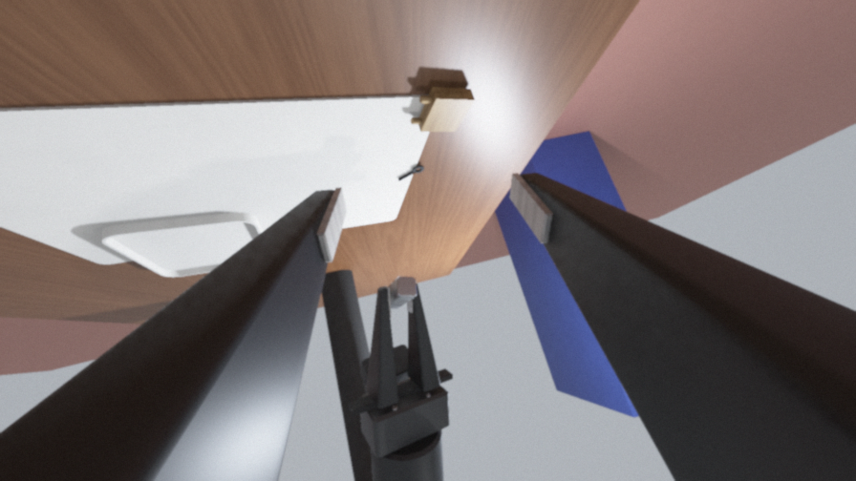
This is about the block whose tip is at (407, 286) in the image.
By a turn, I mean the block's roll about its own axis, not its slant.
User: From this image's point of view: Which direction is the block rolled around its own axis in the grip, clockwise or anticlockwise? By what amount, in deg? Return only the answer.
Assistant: clockwise, 12°
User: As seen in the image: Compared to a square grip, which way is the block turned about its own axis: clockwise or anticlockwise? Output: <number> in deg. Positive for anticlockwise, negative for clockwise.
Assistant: -12
